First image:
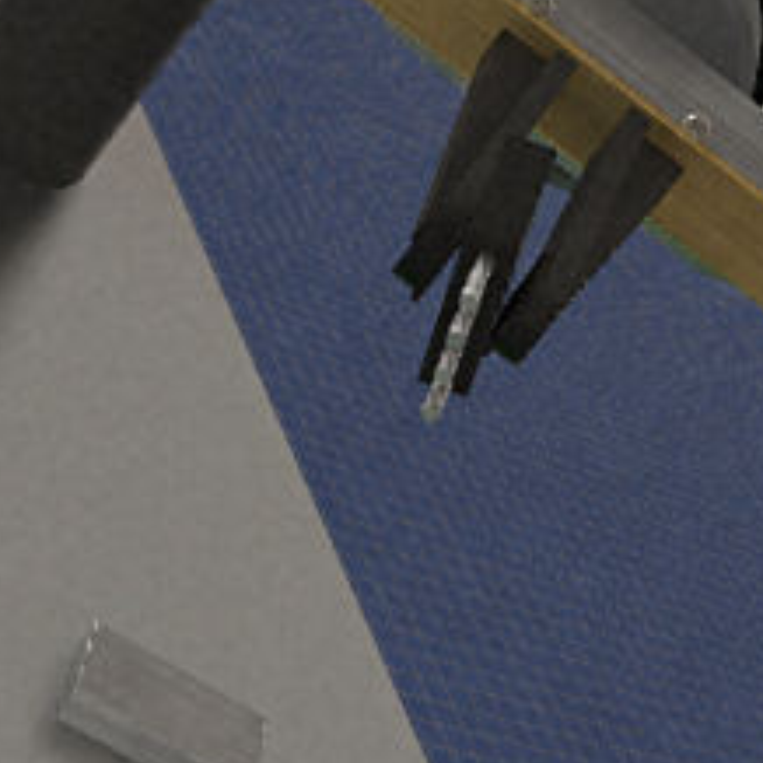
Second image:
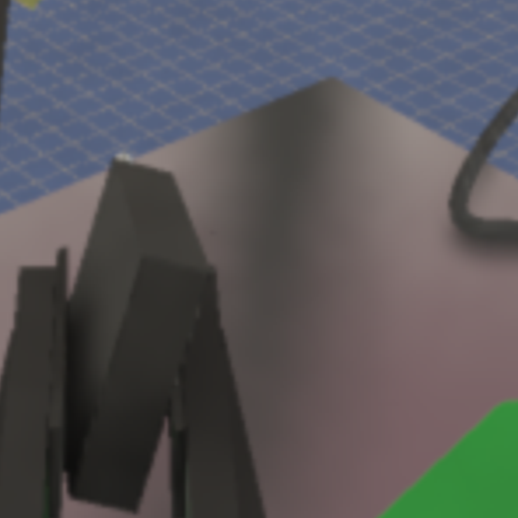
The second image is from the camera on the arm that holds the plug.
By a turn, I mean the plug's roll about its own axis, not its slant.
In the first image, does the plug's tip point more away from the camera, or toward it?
toward

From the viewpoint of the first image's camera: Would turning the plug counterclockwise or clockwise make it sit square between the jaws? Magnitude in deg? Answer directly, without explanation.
17° clockwise

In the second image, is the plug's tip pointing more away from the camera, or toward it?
away
